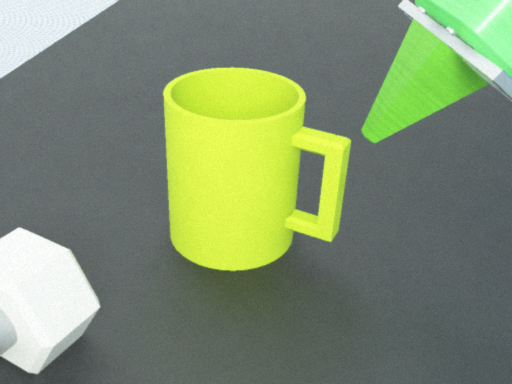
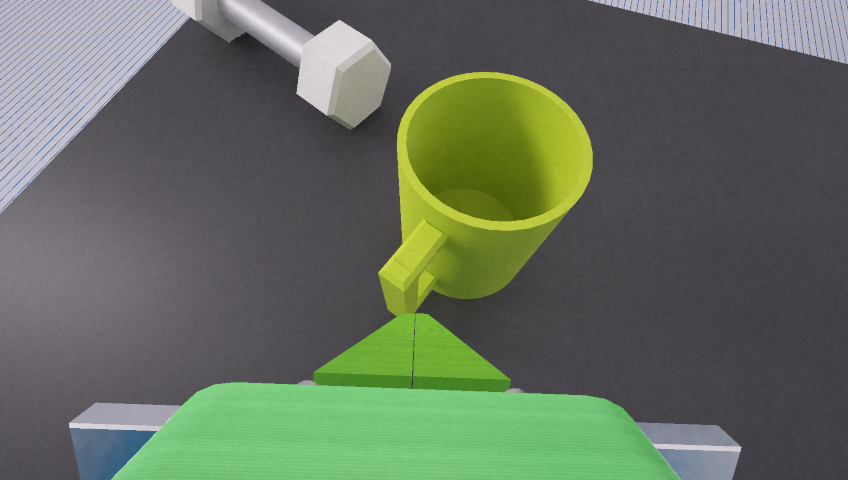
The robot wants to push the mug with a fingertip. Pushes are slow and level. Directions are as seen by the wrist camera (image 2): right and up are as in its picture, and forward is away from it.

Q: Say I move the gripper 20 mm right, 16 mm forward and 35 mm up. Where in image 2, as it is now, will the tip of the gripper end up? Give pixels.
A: (466, 222)

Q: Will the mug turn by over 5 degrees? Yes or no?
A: No

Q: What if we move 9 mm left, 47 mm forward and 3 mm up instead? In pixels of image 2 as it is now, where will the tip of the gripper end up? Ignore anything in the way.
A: (399, 291)

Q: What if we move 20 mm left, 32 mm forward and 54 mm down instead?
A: (371, 428)

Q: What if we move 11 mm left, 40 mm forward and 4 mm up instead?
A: (394, 292)
